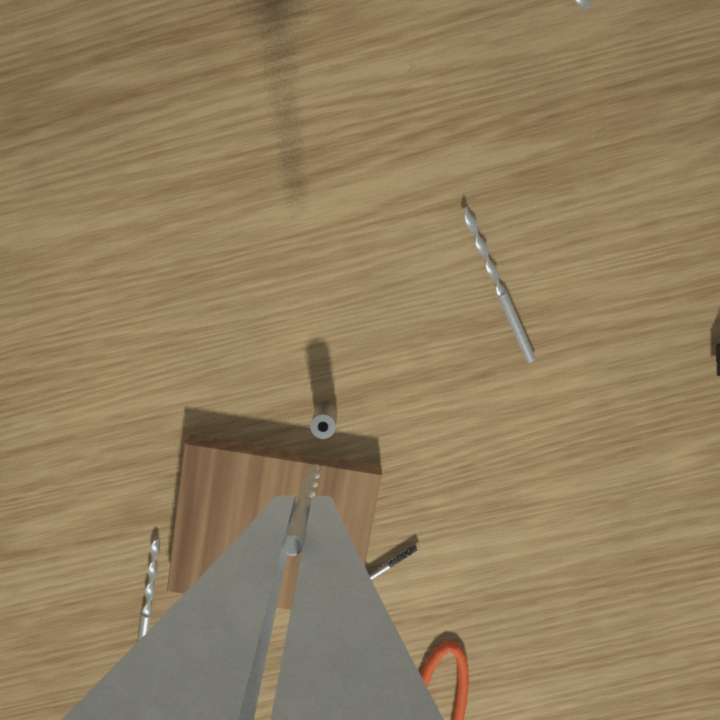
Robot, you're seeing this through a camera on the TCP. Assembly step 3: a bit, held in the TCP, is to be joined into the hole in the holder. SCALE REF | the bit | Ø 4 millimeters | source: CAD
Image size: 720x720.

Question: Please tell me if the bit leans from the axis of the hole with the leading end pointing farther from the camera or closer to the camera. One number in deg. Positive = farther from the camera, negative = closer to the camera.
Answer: 8.6
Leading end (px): [314, 469]
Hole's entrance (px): [323, 426]
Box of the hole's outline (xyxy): [317, 421, 328, 432]
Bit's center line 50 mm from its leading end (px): [299, 521]
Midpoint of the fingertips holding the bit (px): [304, 502]
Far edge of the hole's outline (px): [322, 432]
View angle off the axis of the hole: 17.5°
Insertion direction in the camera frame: [0.00, -0.19, 0.98]
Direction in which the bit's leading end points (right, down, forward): [-0.01, -0.04, 1.00]
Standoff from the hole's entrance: 43.5 mm
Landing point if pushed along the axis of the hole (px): [323, 426]
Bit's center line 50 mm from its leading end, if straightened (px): [298, 555]
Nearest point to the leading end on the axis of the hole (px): [314, 470]
